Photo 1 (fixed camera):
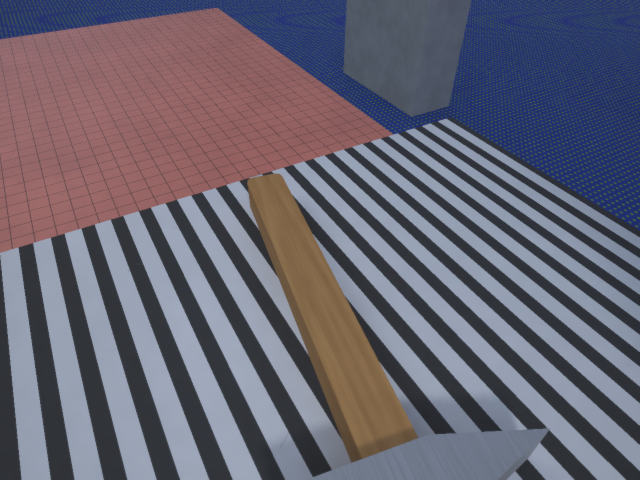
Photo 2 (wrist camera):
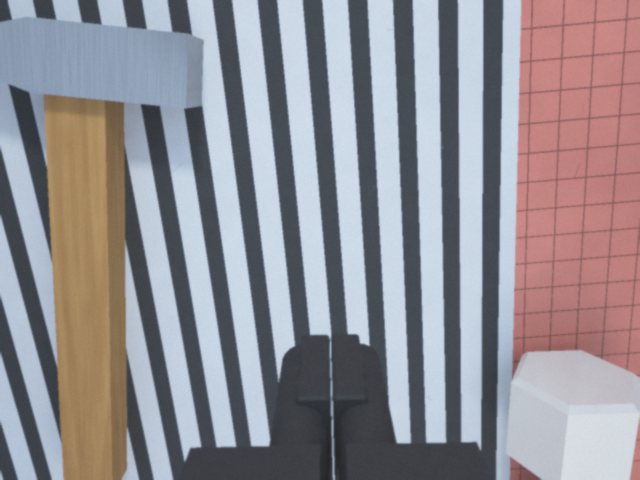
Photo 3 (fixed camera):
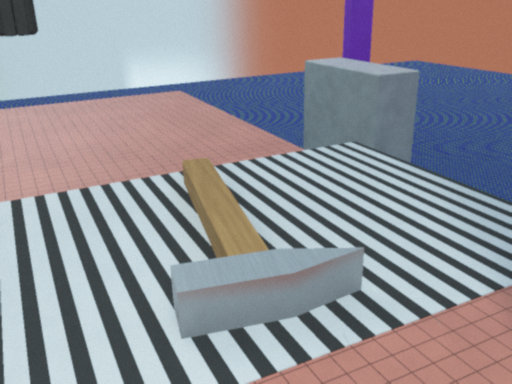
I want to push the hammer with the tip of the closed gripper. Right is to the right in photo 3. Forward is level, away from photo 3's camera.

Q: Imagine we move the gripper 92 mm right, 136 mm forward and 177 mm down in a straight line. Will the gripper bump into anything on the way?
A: Yes
